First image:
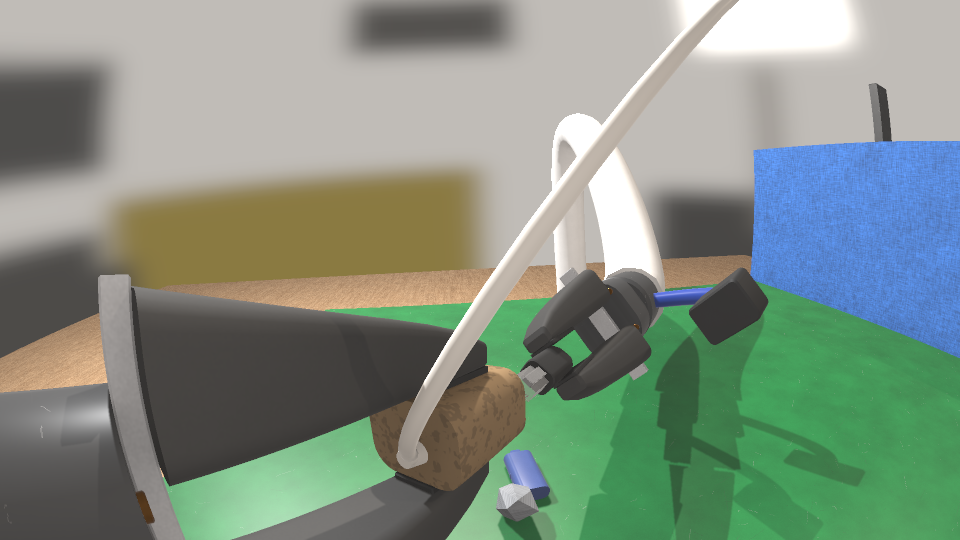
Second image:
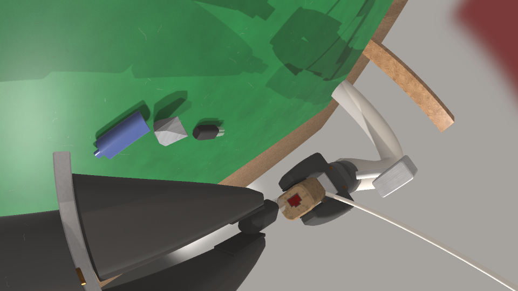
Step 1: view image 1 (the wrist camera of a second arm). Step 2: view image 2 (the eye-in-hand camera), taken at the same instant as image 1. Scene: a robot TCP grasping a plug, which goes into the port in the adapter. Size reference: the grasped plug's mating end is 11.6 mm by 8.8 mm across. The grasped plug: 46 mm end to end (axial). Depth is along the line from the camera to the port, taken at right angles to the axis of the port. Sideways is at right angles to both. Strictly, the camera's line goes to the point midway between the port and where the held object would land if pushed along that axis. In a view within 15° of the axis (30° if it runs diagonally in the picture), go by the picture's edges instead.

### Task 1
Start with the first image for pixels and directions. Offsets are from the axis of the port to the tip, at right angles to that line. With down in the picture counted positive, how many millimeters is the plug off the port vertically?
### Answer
2.4 mm

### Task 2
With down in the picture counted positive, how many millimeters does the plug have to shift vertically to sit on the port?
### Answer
-2.4 mm
